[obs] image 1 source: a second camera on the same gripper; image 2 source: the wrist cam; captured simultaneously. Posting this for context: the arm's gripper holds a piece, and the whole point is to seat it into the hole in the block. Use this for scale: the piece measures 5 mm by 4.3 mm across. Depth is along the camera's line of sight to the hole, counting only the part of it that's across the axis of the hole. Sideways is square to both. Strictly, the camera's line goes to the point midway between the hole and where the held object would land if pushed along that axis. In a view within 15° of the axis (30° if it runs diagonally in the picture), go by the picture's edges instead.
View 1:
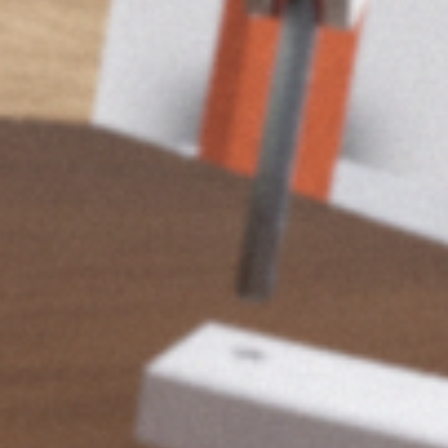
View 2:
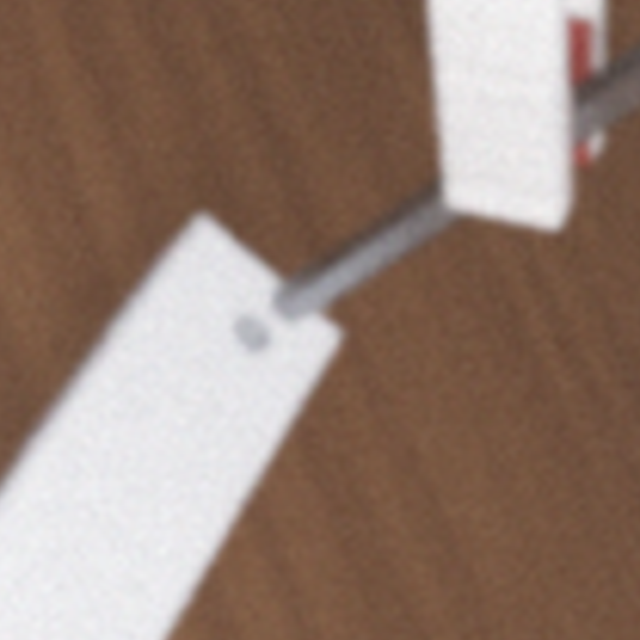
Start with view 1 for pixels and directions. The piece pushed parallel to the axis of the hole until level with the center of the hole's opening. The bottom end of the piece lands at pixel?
[243, 352]
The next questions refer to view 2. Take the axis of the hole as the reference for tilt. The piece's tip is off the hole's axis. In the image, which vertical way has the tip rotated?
Up
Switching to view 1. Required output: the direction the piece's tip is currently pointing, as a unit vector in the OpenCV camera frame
[-0.18, 0.98, 0.11]
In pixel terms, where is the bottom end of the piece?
[252, 297]
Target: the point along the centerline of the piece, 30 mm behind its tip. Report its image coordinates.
[293, 62]
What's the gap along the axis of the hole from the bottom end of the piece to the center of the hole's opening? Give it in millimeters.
7.4 mm
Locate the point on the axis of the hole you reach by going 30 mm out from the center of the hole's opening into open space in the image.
[287, 123]
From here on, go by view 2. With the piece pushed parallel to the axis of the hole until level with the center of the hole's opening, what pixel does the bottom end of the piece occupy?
[255, 330]
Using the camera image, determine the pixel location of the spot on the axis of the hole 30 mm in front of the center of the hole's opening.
[399, 224]
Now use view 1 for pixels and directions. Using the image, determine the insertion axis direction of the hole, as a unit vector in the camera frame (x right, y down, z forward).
[-0.18, 0.97, 0.14]
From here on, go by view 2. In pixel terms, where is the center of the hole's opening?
[252, 334]
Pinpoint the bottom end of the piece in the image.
[287, 306]
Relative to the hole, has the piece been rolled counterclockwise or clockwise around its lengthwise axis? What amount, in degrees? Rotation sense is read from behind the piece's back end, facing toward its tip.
Unclear from this view: probably between 16° clockwise and 17° counterclockwise. I'd look again from closer, or from another side.
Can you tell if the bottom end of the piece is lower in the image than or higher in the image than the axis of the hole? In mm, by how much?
Higher, 0.1 mm
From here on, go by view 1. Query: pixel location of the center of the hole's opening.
[247, 353]
